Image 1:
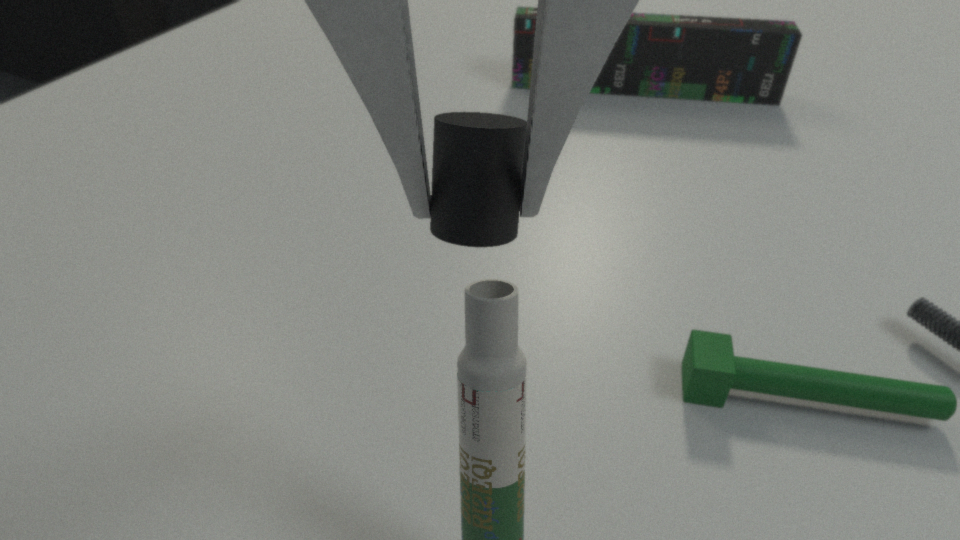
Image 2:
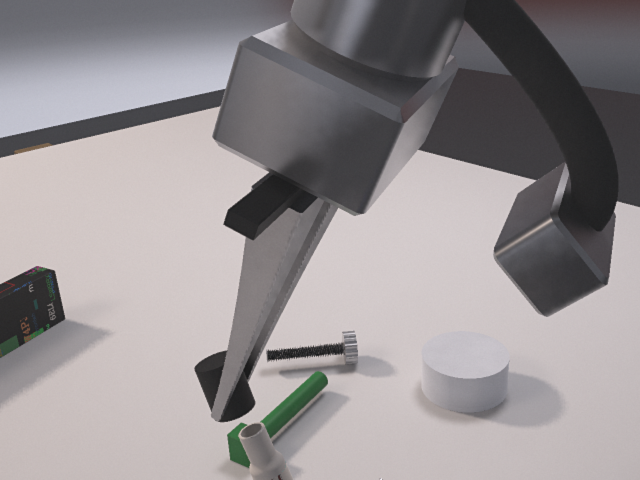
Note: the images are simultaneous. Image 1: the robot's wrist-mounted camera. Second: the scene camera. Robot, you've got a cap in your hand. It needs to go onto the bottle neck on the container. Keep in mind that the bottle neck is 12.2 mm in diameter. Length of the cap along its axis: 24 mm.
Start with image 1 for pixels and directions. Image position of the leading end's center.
[473, 232]
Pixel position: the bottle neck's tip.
[491, 289]
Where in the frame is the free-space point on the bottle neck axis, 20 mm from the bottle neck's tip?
[491, 202]
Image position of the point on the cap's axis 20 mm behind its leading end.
[479, 140]
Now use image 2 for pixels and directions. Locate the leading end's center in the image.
[235, 410]
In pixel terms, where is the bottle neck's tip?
[251, 430]
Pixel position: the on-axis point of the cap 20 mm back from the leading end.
[218, 369]
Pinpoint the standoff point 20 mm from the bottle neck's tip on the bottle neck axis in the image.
[234, 392]
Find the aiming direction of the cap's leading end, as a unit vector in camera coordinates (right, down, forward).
[0.32, 0.92, 0.22]
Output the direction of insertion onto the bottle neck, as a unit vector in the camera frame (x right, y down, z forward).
[0.34, 0.89, 0.29]
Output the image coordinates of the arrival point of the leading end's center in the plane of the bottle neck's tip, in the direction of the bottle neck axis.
[246, 435]
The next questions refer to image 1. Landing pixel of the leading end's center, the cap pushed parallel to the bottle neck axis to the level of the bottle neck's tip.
[474, 288]
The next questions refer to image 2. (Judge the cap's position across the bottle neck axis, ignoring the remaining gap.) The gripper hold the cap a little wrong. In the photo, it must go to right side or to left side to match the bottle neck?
Right side
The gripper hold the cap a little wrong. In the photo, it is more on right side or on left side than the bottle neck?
Left side
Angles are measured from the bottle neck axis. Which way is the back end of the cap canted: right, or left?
It's canted right.
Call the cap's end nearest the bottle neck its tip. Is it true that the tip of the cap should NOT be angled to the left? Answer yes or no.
yes
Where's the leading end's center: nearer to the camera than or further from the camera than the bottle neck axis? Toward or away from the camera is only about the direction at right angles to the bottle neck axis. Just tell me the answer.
Nearer
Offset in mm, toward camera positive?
2.5 mm
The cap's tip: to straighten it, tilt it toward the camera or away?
Away, by 3°.
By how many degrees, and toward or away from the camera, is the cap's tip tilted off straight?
3 degrees, toward the camera.
